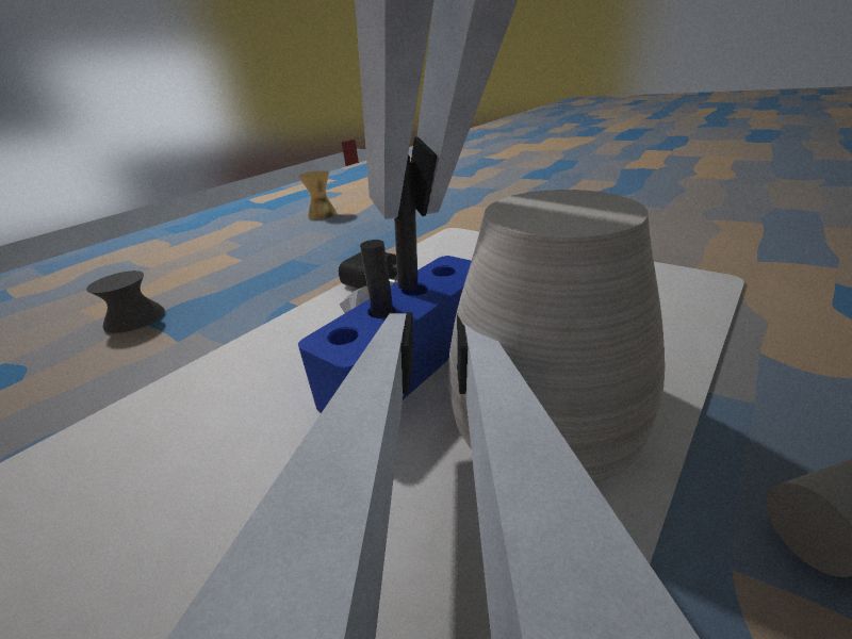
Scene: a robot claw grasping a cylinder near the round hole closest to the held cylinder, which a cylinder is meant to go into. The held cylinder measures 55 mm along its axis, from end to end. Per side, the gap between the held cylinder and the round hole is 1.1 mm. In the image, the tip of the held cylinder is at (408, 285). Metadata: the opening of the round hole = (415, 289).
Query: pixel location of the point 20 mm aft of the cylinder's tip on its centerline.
(406, 244)
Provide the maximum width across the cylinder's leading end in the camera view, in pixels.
20
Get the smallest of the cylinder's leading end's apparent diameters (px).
7
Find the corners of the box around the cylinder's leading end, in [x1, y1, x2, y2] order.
[397, 282, 418, 289]
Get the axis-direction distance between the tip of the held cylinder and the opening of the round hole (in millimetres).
1.7
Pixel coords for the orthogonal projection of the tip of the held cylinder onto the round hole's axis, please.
(415, 285)
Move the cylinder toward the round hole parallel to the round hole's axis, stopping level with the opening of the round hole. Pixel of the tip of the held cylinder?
(408, 289)
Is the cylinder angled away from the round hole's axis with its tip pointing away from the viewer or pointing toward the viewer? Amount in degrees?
6 degrees toward
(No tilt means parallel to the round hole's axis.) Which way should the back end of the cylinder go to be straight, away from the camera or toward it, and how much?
Toward the camera, 6 degrees.
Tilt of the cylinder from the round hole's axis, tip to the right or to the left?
Left
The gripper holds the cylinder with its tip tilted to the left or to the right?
The tip is tilted to the left.
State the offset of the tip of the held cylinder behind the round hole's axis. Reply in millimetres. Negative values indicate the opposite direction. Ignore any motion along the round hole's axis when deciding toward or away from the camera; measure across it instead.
0.8
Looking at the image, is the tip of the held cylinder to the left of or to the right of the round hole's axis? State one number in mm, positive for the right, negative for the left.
-3.5
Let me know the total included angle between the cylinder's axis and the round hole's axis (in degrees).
7
